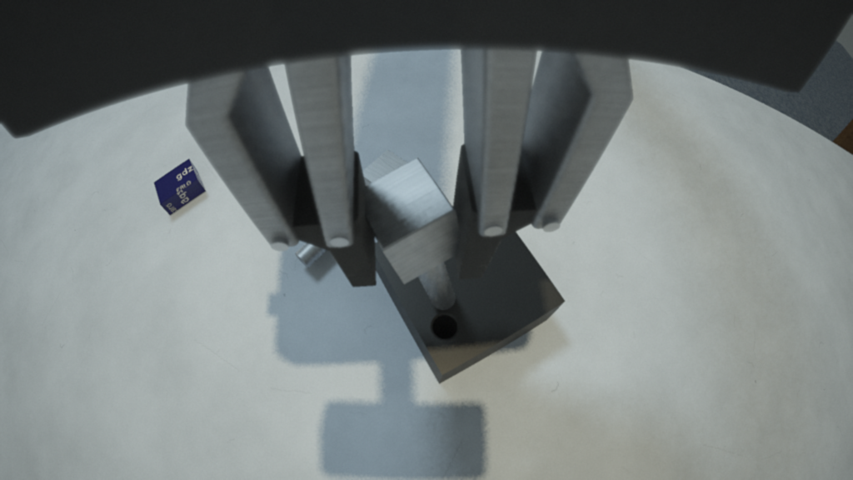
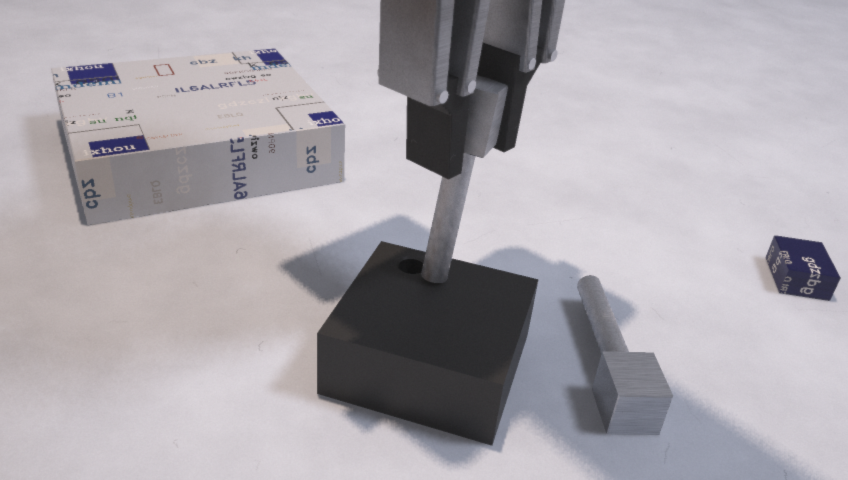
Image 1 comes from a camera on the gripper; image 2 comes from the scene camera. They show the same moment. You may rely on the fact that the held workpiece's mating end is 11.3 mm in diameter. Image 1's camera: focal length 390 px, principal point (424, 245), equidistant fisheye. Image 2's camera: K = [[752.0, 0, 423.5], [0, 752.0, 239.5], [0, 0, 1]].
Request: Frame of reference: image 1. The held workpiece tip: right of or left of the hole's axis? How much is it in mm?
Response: Left, 2.9 mm
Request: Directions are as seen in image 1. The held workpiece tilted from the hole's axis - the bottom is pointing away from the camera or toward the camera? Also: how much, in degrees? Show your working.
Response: Bottom at (443, 298)
50 mm back along its center line: (424, 254)
If it were straight, that would be at (450, 249)
The difference has a component of 7.5 px toward the camera
At about 2.56 px/mm, that's 7.5 / 2.56 = 2.9 mm
Its tail end leans asin(2.9 / 50) = 3° that way, so its bottom points away from the camera
So: Away, 3 degrees
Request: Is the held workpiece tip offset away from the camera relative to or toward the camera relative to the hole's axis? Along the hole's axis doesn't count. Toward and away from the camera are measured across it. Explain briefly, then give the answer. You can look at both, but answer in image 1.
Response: Image 1: bottom at (443, 298), hole at (444, 326)
Image 2: bottom at (434, 276), hole at (411, 264)
Let g be the gap along the axis, d the offset away from image 1's camera, and s the offset to the right in image 1
s ≈ -2.9 mm
In image 1 it looks 12.8 mm out along the axis: 0.27 g + 0.96 d + 0.03 s = 12.8
In image 2 it looks -4.2 mm out along the axis: 0.82 g - 0.47 d - 0.33 s = -4.2
Solving: g = 1.2 mm, d = 13.1 mm
So: Away
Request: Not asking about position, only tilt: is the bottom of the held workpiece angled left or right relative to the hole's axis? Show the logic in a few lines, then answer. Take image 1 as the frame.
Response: Bottom at (443, 298)
50 mm back along its center line: (424, 254)
If it were straight, that would be at (450, 249)
The difference has a component of 25.1 px left
At about 2.85 px/mm, that's 25.1 / 2.85 = 8.8 mm
Its tail end leans asin(8.8 / 50) = 10° that way, so its bottom points right
So: Right
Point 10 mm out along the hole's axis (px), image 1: (446, 320)
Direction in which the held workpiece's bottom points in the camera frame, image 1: [0.18, 0.43, 0.88]
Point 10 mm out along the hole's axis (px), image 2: (413, 245)
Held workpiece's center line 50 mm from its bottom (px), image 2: (458, 167)
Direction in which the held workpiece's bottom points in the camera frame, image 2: [-0.19, 0.89, 0.41]
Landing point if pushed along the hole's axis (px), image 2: (433, 278)
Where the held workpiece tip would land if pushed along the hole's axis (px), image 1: (443, 299)
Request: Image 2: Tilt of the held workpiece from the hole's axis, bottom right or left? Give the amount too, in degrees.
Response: Left, 6 degrees
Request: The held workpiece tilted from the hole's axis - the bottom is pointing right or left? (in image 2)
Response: Left
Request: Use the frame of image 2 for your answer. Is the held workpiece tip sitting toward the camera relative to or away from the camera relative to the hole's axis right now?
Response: Toward
